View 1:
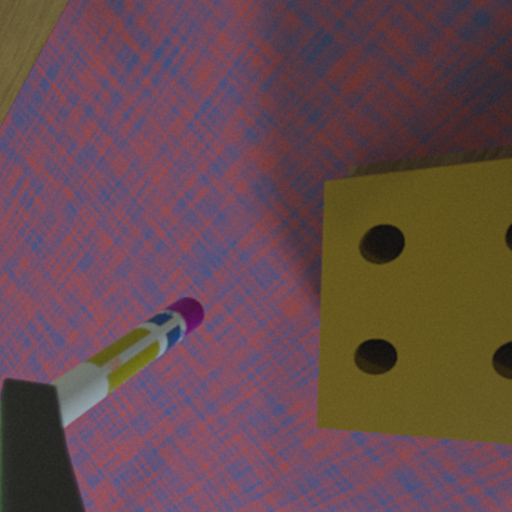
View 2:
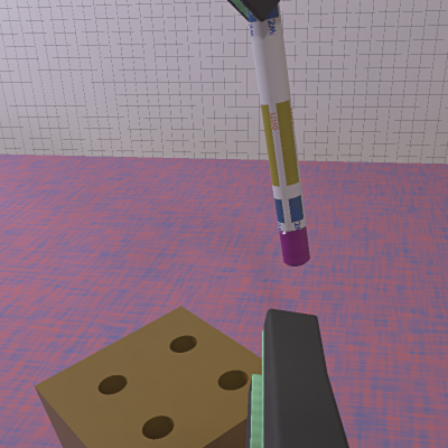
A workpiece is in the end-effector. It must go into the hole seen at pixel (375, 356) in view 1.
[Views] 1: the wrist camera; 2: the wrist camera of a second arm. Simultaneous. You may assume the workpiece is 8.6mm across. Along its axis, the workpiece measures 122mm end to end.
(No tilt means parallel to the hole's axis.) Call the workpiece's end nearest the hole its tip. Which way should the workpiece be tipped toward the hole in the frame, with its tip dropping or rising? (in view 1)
dropping

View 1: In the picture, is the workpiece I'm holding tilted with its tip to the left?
No

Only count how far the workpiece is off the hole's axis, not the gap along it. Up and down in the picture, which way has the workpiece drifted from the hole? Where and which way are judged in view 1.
Up

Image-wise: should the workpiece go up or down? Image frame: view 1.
Down

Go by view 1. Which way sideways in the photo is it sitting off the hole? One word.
left

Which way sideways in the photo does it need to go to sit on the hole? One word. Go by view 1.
right

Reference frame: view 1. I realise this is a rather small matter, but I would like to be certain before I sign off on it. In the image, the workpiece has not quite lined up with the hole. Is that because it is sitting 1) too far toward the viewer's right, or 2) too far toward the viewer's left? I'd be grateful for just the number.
2
